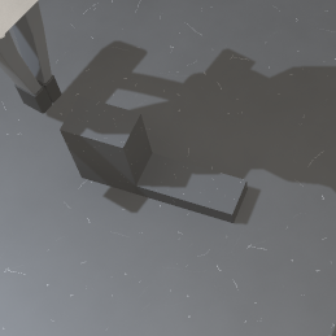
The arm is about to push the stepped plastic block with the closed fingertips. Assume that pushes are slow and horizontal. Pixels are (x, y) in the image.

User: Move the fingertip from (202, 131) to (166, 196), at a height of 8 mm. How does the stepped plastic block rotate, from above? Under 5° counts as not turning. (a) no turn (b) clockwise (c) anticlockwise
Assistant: b
